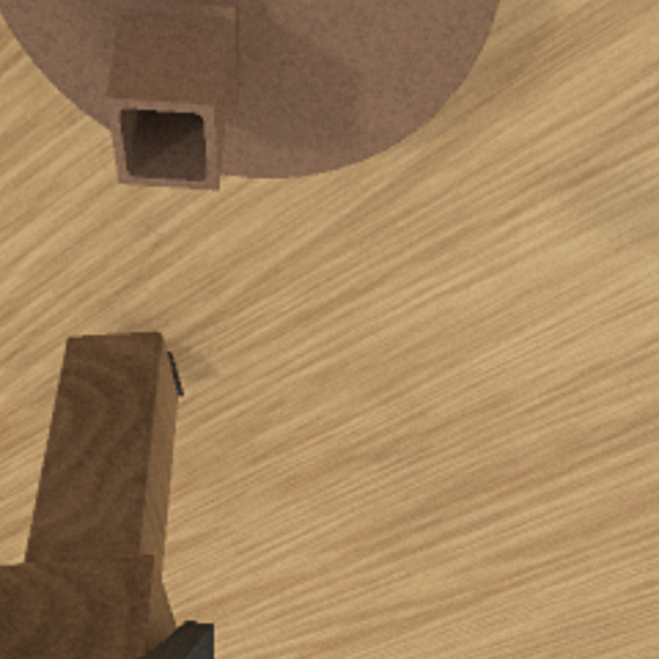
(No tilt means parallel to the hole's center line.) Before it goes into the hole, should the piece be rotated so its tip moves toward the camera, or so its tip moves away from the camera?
It should be rotated so its tip moves toward the camera.
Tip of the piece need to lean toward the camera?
Yes
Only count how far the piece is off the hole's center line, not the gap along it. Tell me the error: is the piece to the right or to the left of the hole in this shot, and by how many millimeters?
To the left, 1.1 millimeters
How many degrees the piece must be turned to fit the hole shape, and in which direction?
6° clockwise
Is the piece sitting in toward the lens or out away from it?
in
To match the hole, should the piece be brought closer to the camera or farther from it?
Farther
